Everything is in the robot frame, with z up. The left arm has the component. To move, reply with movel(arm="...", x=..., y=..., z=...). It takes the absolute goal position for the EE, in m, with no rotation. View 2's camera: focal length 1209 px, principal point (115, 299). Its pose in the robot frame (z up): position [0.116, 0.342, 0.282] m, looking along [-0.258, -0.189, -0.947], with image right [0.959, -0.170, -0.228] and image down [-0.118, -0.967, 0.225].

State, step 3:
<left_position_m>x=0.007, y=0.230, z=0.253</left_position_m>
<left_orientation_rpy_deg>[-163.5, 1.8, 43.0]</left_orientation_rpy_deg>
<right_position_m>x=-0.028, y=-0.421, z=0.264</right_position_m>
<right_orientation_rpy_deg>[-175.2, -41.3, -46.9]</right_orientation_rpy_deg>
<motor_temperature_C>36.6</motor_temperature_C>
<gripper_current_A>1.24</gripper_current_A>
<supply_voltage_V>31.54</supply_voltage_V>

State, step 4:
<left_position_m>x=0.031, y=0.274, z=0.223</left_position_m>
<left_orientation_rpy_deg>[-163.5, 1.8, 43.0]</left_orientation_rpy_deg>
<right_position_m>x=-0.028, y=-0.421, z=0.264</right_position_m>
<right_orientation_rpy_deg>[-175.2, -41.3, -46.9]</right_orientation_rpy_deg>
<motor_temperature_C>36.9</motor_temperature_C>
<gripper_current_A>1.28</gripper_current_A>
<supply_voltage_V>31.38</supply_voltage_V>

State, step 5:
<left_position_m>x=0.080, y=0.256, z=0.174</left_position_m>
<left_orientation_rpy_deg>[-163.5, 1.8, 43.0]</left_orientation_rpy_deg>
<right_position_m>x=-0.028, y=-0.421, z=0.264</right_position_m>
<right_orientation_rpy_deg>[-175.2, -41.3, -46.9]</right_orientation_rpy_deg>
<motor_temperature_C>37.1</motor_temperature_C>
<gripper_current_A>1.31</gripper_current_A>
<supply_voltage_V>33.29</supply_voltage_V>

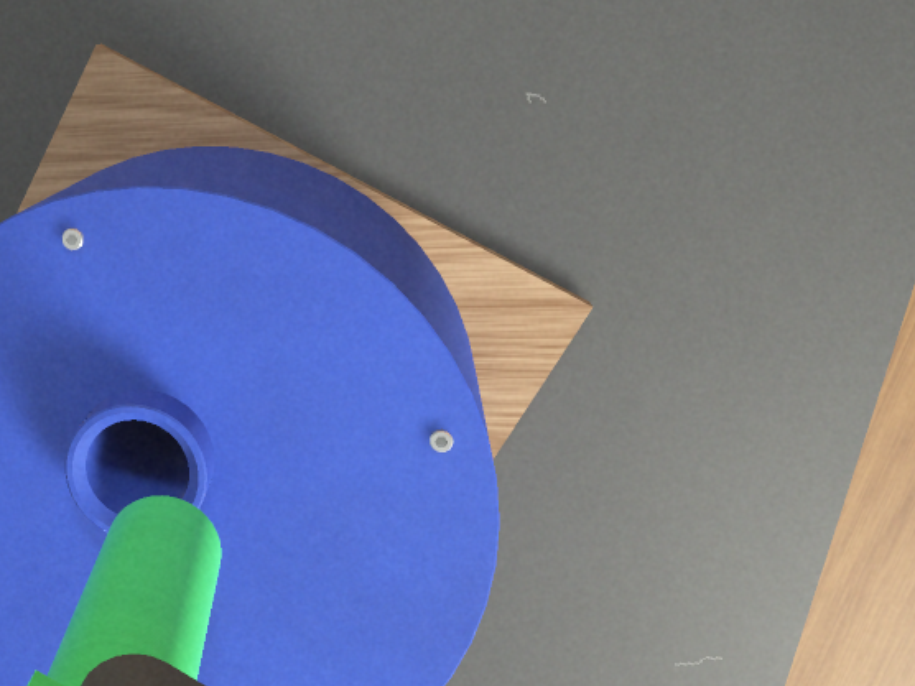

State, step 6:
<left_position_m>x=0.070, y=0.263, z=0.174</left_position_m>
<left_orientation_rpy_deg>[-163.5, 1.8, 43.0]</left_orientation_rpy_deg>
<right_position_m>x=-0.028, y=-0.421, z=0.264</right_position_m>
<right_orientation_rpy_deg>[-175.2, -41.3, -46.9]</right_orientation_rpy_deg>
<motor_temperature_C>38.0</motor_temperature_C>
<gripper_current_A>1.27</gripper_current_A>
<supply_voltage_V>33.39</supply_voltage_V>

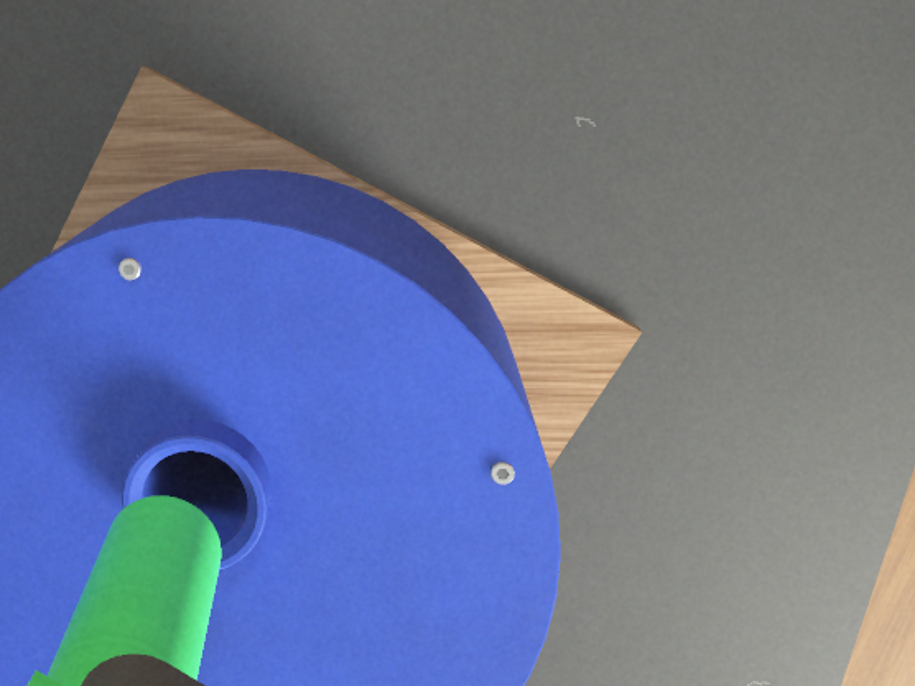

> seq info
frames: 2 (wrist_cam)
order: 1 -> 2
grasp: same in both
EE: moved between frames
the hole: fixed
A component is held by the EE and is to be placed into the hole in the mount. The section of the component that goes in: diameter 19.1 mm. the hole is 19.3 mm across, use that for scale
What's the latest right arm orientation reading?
[-175.2, -41.3, -46.9]

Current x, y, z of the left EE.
x=0.070, y=0.263, z=0.174

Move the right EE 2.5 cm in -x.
movel(arm="right", x=-0.053, y=-0.421, z=0.264)
